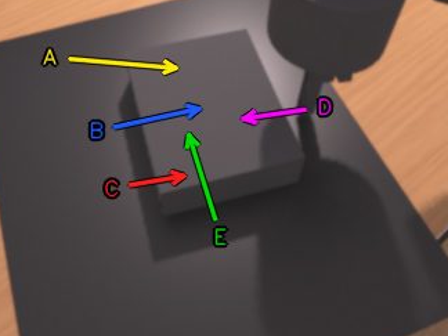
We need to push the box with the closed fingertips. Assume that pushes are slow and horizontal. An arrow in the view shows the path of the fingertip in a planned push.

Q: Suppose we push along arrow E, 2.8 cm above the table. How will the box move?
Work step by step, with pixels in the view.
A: The push goes from (215, 219) to (188, 135).
In the view, it goes mostly up.
The center of mass is at (208, 114). Projected to the push's height, it's at (208, 107).
The push's line passes left of the center of mass.
Pushing up, left of the center of mass, turns it clockwise.
Answer: It slides, and turns clockwise by about 15° (seen from above).
